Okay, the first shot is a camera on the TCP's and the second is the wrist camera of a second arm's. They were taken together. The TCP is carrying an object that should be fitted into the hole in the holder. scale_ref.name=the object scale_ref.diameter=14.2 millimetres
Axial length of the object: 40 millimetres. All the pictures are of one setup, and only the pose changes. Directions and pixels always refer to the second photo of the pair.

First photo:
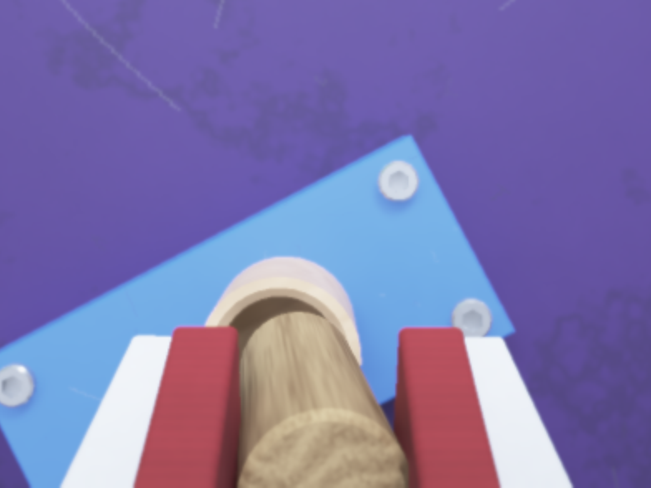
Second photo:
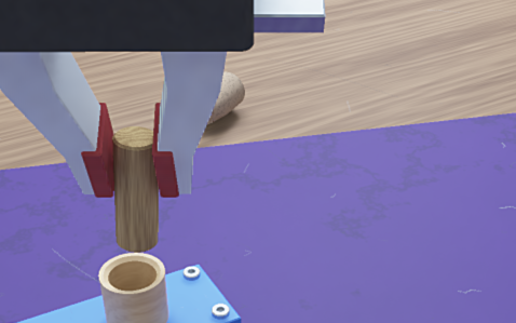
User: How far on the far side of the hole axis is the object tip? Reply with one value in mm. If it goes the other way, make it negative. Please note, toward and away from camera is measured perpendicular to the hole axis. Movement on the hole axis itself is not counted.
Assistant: 1.4

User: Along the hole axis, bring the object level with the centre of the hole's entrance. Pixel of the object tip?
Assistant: (140, 269)

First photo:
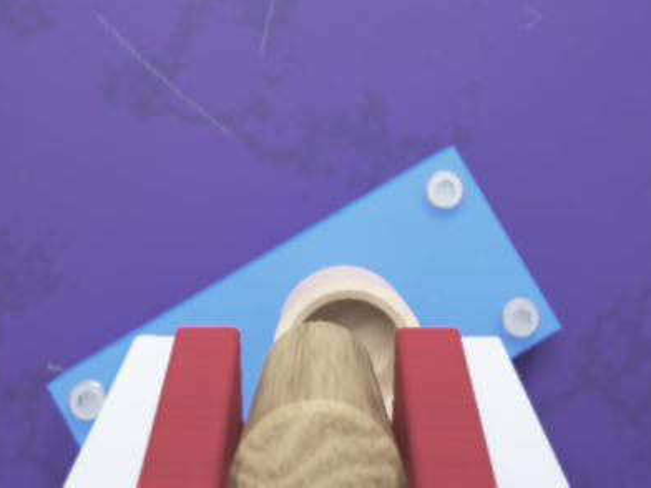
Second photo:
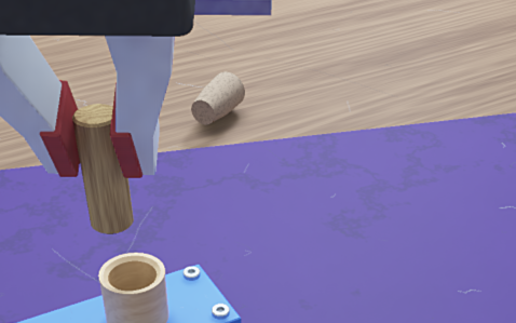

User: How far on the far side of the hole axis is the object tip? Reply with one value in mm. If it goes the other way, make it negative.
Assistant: 2.5

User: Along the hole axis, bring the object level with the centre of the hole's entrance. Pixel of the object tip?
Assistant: (119, 269)

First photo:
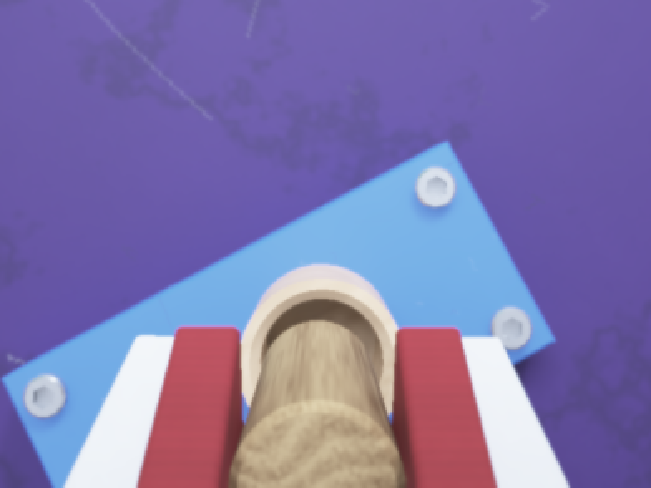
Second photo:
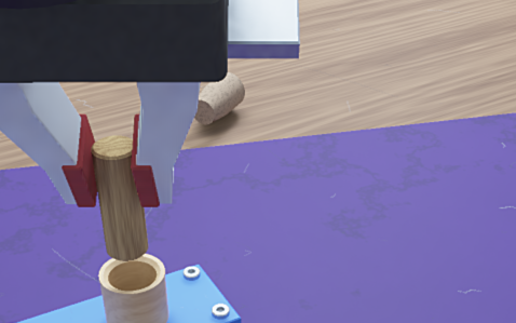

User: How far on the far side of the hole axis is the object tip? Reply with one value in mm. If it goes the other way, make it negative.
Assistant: 0.4

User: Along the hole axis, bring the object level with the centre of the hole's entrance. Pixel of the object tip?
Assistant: (130, 272)

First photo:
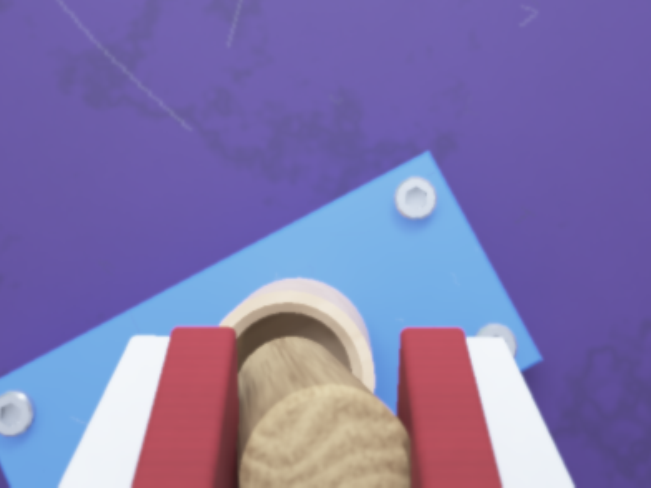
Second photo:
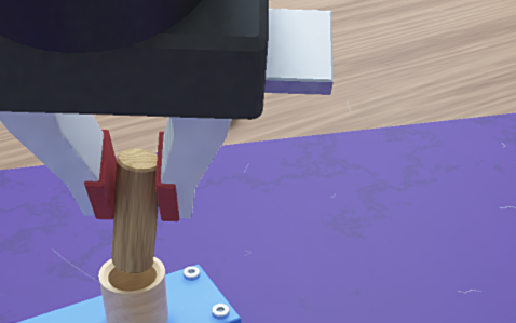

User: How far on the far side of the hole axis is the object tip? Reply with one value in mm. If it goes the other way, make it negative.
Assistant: -1.0

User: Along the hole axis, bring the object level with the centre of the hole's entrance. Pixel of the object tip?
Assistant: (134, 274)

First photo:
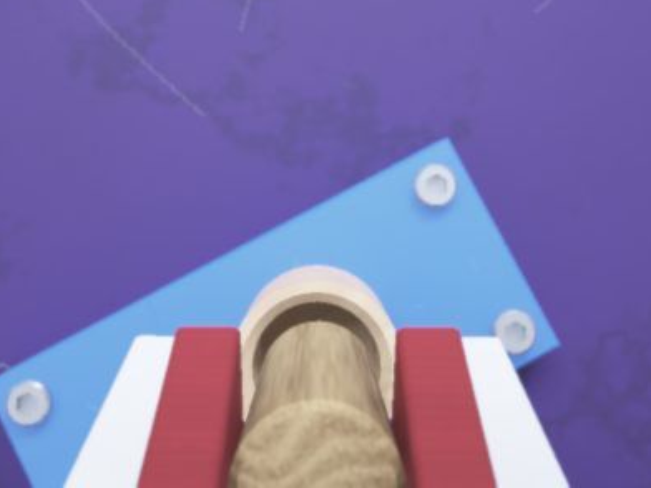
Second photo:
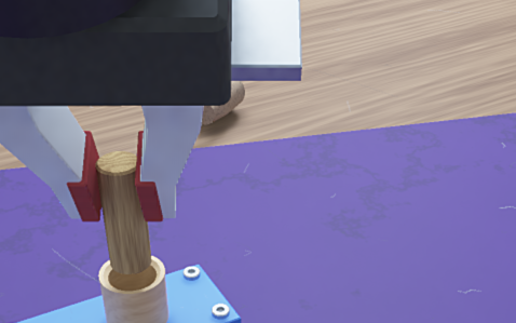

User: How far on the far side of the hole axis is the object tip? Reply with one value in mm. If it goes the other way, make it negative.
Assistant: -0.2

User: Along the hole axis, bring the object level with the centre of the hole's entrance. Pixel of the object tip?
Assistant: (132, 273)
